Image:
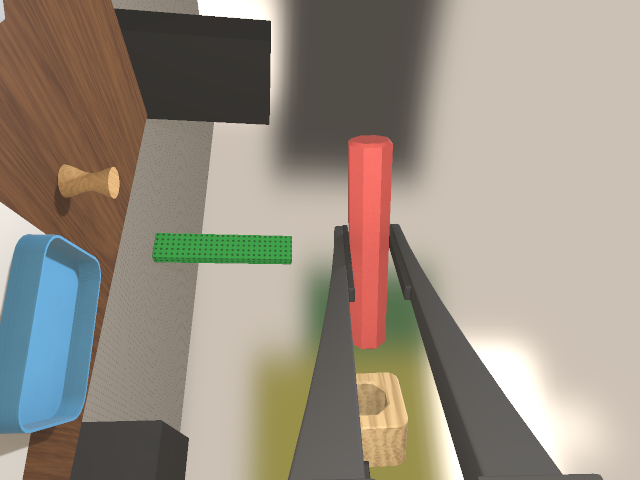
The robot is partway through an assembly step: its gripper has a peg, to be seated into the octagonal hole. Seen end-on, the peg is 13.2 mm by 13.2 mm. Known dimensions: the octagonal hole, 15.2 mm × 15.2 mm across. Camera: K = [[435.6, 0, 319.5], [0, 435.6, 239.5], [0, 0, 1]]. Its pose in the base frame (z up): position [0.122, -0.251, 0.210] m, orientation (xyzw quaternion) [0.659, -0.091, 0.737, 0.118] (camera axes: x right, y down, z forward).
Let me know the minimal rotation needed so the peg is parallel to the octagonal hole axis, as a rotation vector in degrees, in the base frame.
[0, 0, 0]

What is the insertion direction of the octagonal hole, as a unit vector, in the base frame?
[0.14, -0.98, 0.11]

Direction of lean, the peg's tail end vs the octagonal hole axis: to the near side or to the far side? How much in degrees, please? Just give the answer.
0.0 degrees

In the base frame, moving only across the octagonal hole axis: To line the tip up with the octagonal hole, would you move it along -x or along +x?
-x

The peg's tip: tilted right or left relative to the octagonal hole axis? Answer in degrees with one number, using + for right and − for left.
-0.4

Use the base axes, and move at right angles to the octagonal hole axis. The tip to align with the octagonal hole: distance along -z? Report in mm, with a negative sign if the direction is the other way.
2.5

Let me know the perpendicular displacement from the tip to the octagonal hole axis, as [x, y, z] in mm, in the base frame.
[-12.5, -2.1, -2.5]

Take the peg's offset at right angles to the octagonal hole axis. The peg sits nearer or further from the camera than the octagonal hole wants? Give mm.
Further, 13.0 mm.

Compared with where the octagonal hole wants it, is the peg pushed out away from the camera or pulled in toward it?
Pushed out

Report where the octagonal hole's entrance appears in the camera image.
(366, 397)

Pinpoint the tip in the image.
(366, 339)

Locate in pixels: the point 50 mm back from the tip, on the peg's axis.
(368, 218)

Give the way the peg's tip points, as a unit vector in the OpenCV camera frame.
[0.03, 0.90, 0.43]

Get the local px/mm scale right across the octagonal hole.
2.7

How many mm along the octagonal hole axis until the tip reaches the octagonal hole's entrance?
16.6 mm

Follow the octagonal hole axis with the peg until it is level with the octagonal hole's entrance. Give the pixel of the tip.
(366, 372)
